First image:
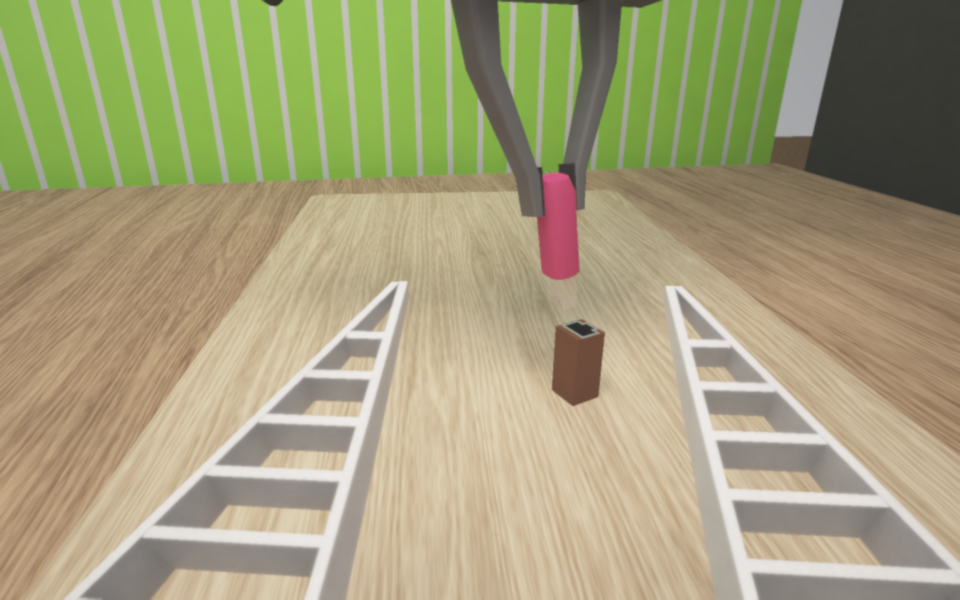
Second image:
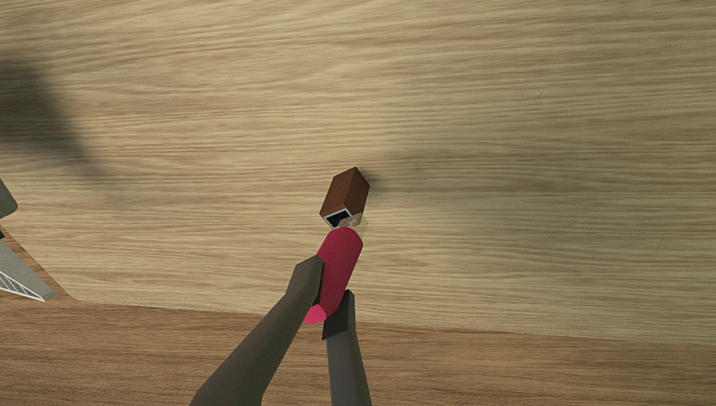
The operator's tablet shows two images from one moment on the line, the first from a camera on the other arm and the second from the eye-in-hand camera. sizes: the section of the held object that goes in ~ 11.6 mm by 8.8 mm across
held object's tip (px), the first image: [562, 302]
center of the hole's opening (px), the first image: [580, 329]
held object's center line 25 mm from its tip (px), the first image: [558, 250]
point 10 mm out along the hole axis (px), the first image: [581, 307]
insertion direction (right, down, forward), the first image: [-0.01, 0.91, 0.41]
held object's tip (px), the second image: [354, 221]
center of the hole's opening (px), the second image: [339, 219]
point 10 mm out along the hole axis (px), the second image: [335, 233]
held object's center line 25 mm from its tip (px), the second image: [338, 255]
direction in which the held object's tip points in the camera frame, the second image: [0.25, -0.51, 0.82]
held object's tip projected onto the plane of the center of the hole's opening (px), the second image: [357, 210]
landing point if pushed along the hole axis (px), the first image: [561, 319]
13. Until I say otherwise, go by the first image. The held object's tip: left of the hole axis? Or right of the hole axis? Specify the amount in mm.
8.2 mm left
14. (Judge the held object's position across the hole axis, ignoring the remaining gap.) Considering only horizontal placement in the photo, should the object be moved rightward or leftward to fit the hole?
It should be moved rightward.
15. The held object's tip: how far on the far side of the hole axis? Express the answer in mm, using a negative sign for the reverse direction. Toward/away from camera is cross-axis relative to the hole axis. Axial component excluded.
+8.2
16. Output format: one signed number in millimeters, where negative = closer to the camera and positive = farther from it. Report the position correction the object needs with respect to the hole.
-8.2
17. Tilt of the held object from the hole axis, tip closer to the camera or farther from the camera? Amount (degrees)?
6° farther
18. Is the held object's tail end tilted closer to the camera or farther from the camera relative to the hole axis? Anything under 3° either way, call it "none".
closer
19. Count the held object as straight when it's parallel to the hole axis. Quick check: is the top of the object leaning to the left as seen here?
Yes.
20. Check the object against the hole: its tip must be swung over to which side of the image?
Left
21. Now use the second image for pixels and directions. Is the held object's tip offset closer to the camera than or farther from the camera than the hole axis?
closer
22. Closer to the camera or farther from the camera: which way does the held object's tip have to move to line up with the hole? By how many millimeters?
9.1 mm farther
